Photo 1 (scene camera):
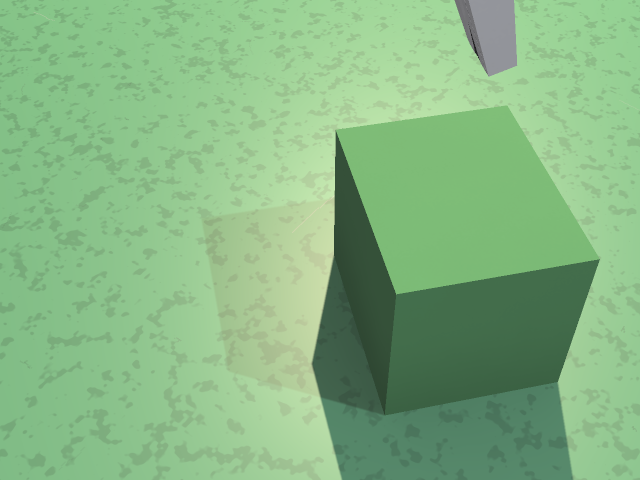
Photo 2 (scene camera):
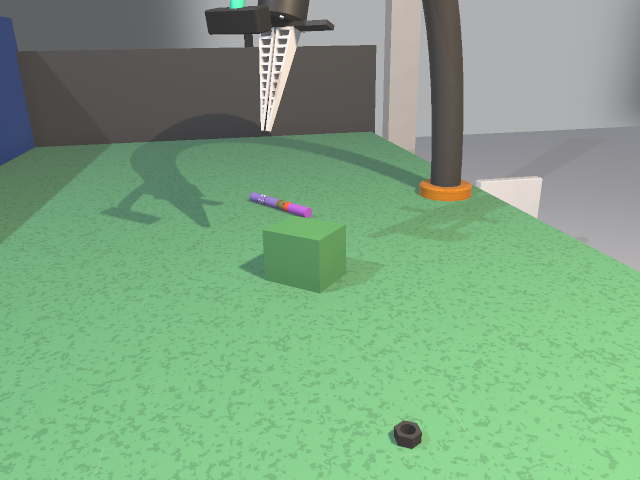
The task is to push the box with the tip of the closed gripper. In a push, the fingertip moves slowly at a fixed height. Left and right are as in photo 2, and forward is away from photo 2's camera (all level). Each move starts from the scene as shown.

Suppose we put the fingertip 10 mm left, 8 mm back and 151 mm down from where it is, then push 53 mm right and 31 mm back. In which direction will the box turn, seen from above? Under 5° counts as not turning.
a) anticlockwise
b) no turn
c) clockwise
c

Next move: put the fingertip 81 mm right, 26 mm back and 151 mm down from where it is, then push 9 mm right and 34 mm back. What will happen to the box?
It slides, and turns clockwise by about 10° (seen from above).
